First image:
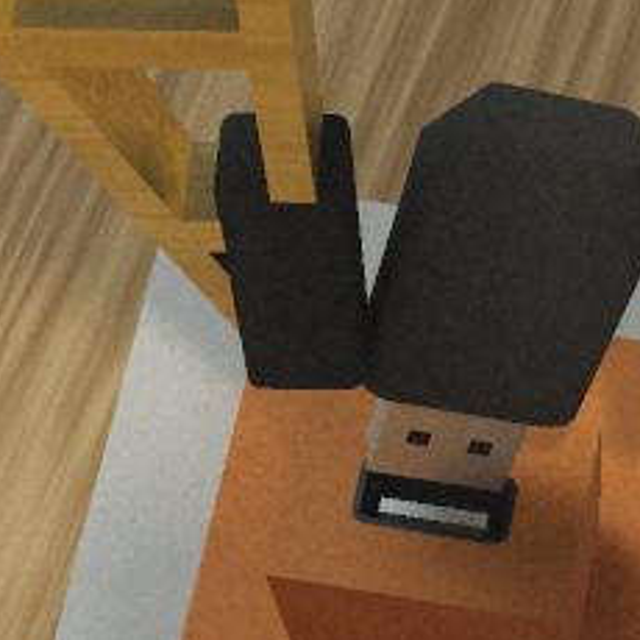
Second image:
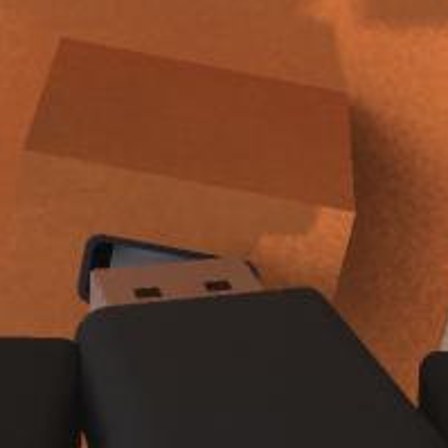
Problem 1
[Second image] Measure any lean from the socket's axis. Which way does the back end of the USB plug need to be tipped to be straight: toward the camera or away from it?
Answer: The back end needs to be tipped away from the camera.

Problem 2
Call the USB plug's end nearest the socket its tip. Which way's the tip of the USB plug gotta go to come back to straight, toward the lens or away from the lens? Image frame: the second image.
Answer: Toward

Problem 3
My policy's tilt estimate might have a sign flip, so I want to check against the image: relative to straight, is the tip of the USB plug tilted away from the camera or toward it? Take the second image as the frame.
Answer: The tip is tilted away from the camera.

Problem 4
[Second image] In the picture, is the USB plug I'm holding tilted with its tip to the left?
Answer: Yes

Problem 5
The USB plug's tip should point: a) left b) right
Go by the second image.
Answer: b

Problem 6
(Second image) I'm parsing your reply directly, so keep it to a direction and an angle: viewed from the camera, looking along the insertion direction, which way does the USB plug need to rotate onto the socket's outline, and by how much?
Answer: clockwise 9°

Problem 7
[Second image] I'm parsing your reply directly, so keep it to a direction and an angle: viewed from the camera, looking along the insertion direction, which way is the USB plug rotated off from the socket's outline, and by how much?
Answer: counterclockwise 9°

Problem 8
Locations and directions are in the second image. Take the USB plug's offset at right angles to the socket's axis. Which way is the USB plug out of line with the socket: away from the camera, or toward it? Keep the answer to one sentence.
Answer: It is out of line toward the camera.

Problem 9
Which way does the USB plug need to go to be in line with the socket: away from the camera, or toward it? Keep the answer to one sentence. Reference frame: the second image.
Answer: It needs to go away from the camera.

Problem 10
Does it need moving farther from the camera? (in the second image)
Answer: Yes.
